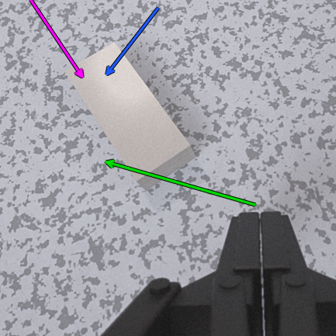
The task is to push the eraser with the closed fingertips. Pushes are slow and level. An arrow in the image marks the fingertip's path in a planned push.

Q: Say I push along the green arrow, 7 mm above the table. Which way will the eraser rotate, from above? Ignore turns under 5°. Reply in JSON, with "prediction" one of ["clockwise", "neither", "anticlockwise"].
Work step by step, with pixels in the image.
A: The push goes from (254, 204) to (106, 162).
In the image, it goes mostly left.
The center of mass is at (129, 114).
The push's line passes below the center of mass.
Pushing left, below the center of mass, turns it clockwise.
Answer: {"prediction": "clockwise"}
